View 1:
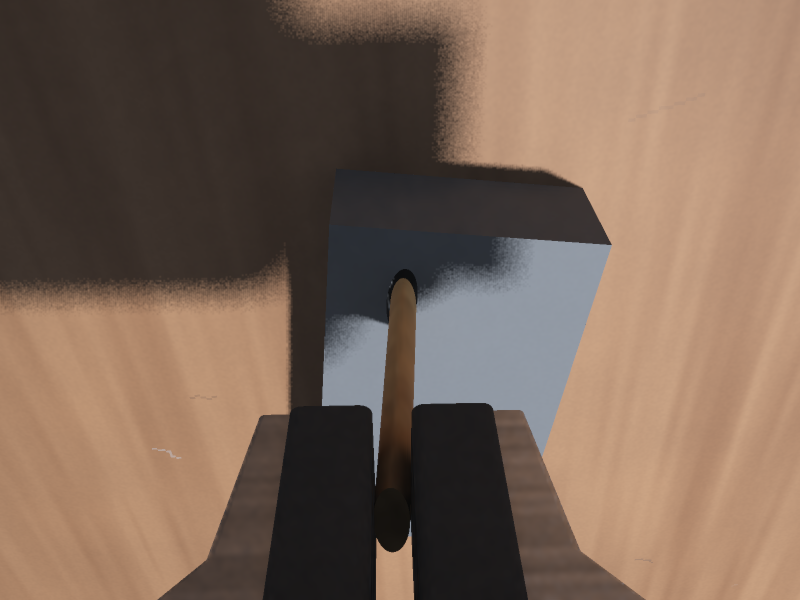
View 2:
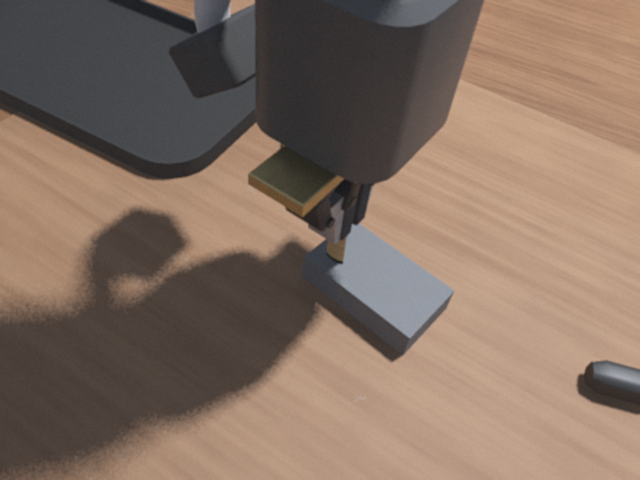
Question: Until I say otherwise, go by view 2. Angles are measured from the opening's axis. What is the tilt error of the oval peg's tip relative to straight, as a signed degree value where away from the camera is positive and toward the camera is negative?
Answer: +3°
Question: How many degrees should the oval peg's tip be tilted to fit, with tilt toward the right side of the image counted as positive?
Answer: -2°
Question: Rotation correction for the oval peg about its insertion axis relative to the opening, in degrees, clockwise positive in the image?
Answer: +6
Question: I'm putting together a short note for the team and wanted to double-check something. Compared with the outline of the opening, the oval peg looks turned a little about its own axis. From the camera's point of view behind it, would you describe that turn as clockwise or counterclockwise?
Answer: Counterclockwise
